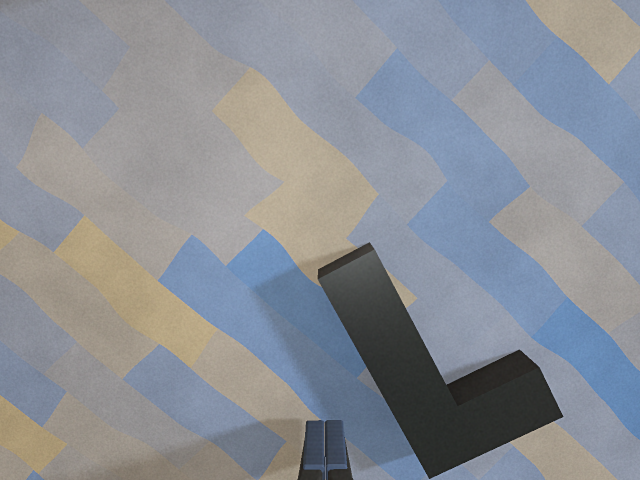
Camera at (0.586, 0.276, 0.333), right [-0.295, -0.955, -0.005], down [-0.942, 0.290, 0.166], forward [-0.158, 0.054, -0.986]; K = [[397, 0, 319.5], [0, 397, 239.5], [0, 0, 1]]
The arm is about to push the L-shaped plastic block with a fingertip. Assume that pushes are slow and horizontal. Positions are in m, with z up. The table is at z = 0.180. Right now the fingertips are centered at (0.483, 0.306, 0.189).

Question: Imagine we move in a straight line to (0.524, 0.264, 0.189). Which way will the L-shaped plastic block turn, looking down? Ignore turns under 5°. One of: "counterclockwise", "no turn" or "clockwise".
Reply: clockwise

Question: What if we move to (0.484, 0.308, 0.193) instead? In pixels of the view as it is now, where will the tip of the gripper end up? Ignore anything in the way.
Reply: (321, 447)

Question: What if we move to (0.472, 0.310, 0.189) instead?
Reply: (323, 469)

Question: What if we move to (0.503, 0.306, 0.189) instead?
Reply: (309, 399)
